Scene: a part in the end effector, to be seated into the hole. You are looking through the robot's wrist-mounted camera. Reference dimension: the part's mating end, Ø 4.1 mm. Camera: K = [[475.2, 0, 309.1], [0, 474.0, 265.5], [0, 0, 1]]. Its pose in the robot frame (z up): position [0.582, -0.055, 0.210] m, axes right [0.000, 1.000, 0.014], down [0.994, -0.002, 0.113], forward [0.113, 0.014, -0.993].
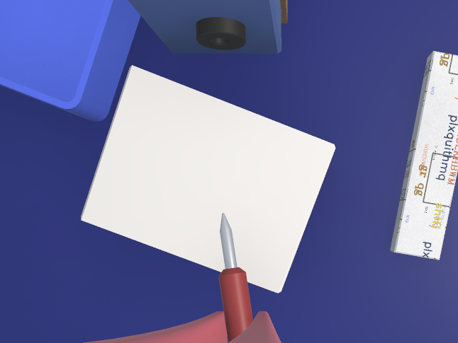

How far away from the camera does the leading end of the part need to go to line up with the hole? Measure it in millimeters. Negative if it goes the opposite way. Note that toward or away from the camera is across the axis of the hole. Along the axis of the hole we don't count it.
4

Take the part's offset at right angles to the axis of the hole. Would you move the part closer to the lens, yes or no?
No

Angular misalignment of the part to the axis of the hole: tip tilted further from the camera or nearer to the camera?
Further

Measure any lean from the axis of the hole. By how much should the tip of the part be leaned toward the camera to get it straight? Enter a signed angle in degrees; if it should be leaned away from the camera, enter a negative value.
8°

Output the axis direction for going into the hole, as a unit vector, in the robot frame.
[-1.00, 0.00, 0.00]

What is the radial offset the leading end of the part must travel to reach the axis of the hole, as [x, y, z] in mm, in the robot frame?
[0.0, -0.1, -4.2]

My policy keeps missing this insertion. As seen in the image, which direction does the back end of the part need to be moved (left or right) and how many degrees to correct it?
Left, 7 degrees

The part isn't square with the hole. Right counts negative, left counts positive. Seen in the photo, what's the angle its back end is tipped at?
-7°
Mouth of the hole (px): [221, 42]
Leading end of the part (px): [223, 212]
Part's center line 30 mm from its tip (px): [235, 298]
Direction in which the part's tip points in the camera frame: [-0.15, -0.99, 0.00]
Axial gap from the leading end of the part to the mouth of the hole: 58 mm
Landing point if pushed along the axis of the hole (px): [219, 37]
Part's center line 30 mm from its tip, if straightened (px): [224, 298]
